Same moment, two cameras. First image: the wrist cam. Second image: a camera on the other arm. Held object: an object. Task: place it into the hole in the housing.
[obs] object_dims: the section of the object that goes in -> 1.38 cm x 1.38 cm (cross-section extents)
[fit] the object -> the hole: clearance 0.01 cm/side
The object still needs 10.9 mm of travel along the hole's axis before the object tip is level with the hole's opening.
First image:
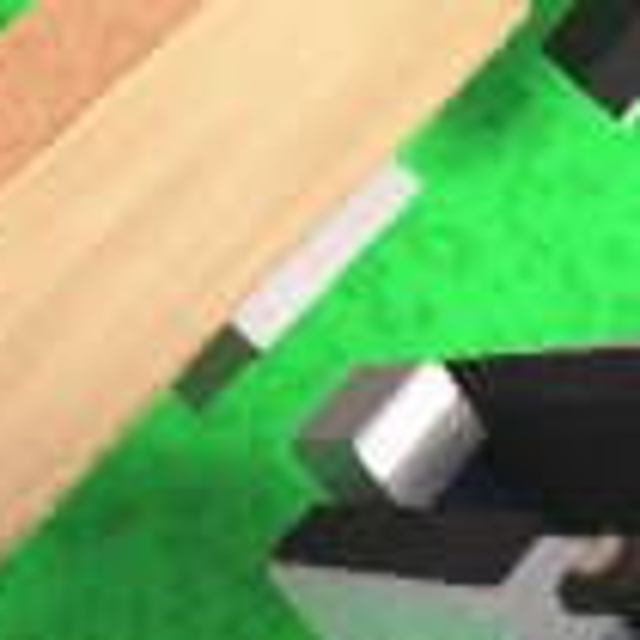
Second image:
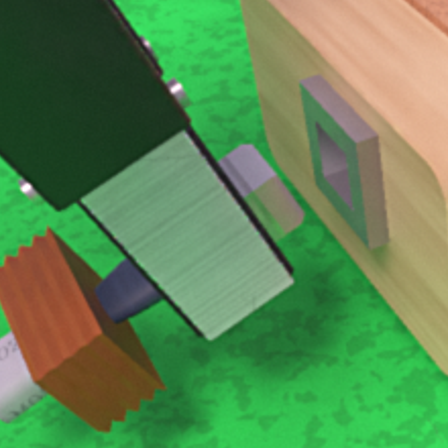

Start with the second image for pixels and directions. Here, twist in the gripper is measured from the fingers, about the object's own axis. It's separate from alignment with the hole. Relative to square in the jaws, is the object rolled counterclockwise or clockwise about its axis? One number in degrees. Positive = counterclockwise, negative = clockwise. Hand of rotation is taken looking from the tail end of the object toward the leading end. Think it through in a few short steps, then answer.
Across its leading end, its midline runs from (263, 159) to (292, 198)
Square in the fingers, that would run from (263, 159) to (292, 198)
So it's rolled about 0°
Answer: 0
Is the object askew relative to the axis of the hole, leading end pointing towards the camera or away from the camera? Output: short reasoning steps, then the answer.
If it were straight, the object would be seen about 76° from end-on
It's seen about 88° from end-on
Its tail end leans 88 - 76 = 12° away from the camera, so its leading end points towards the camera
Answer: towards
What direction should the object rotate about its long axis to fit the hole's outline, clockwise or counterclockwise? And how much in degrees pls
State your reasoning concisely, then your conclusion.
Across its leading end, its midline runs from (263, 159) to (292, 198)
Matched to the hole, that would run from (263, 159) to (292, 198)
So it's rolled about 0°
Answer: 0°
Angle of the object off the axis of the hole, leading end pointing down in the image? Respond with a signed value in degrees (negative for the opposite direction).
-17
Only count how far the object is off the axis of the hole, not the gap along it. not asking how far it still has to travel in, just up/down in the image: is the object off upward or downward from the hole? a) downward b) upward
b
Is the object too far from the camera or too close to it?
Too far from the camera, by 3.4 mm.
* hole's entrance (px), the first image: (307, 305)
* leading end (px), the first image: (356, 399)
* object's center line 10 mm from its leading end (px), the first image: (407, 466)
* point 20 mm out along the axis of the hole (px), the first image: (439, 434)
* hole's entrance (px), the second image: (334, 165)
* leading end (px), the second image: (278, 179)
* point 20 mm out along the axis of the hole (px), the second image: (241, 199)
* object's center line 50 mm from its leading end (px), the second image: (72, 331)
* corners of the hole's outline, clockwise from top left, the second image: (315, 119), (345, 153), (353, 211), (323, 176)
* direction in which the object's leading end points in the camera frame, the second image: [0.79, -0.61, 0.10]
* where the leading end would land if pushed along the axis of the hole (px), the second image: (327, 161)
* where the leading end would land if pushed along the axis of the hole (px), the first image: (283, 329)
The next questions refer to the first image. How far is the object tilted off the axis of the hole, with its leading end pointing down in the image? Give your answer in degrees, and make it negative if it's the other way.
-8
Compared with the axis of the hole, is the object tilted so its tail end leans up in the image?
no
